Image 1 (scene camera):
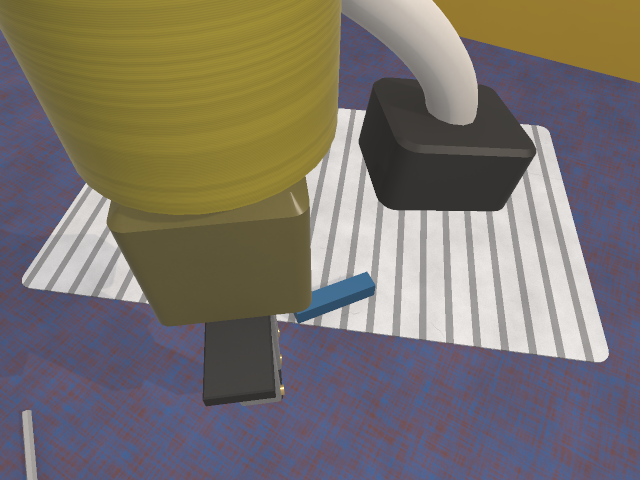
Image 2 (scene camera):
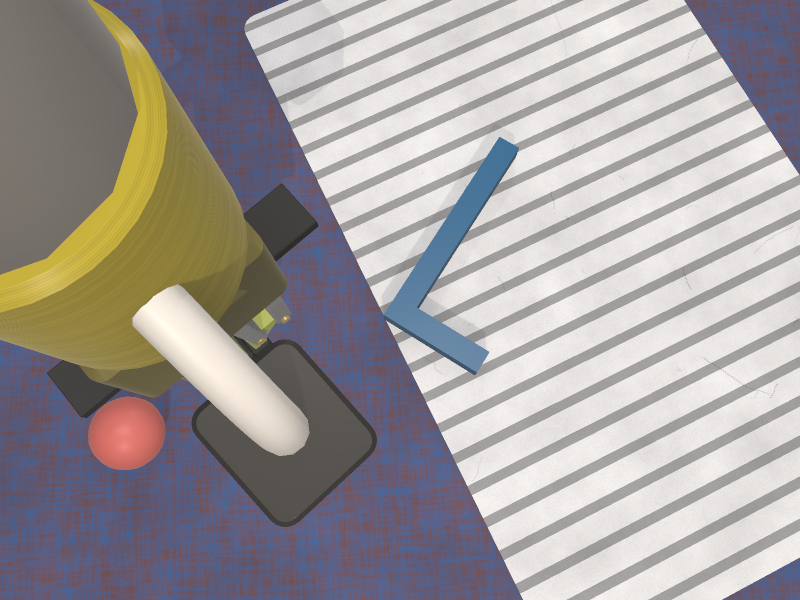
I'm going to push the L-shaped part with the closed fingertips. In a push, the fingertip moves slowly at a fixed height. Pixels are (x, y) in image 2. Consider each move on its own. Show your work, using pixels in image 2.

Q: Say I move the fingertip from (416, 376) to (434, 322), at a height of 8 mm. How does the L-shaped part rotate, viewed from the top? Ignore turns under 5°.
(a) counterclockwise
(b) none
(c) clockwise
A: Center of mass: (450, 261)
Looking along the push, its line passes 3 mm right of the center of mass.
That leaves almost no lever to turn it.
Answer: b

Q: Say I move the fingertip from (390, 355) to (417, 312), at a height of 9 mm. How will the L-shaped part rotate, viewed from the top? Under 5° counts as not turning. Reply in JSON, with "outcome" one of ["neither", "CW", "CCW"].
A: Center of mass: (450, 261)
The line of the push goes through the center of mass.
That leaves almost no lever to turn it.
Answer: {"outcome": "neither"}

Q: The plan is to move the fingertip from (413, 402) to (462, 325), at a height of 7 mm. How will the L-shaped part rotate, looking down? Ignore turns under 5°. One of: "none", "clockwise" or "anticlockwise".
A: Center of mass: (450, 261)
Looking along the push, its line passes 26 mm right of the center of mass.
Pushing on the right turns it counterclockwise.
Answer: anticlockwise
